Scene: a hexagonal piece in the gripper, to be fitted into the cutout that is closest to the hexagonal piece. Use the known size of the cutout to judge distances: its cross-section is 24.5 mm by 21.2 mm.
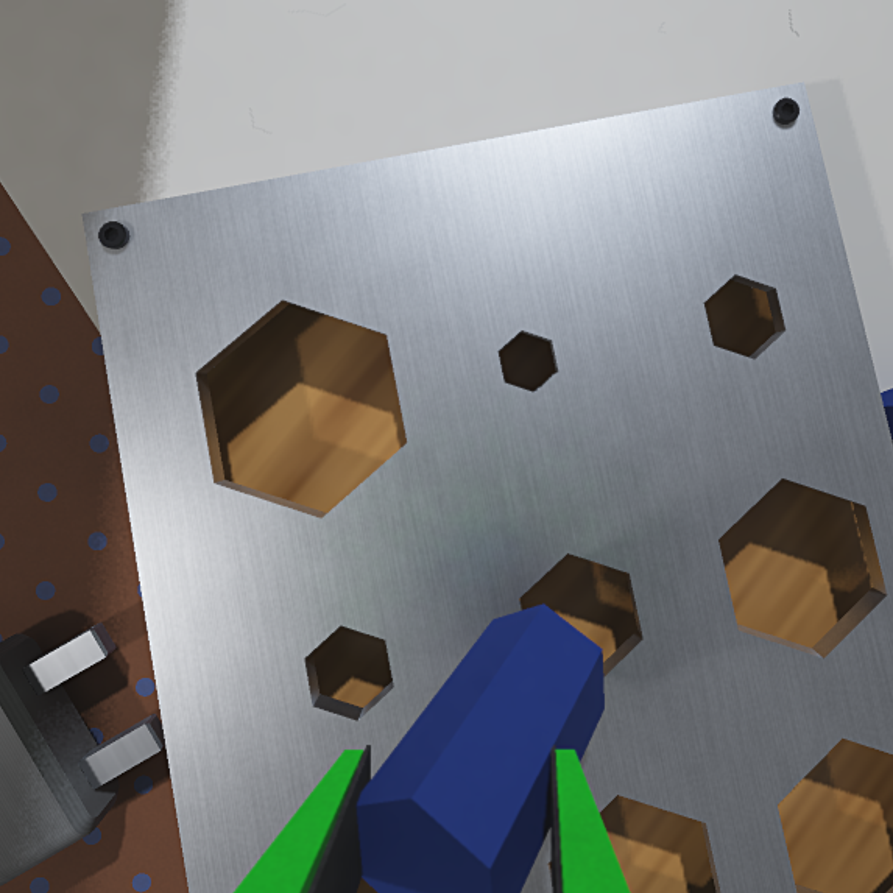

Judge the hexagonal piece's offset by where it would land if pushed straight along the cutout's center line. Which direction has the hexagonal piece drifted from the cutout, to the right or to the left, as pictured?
It has drifted to the left.

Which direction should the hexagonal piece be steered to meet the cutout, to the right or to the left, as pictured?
It should be steered to the right.

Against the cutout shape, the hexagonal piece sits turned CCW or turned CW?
CW

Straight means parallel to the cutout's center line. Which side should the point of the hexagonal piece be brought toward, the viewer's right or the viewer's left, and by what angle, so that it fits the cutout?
The viewer's left, 32.6°

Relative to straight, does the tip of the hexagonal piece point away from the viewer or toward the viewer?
toward

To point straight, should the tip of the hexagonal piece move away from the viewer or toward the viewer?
away
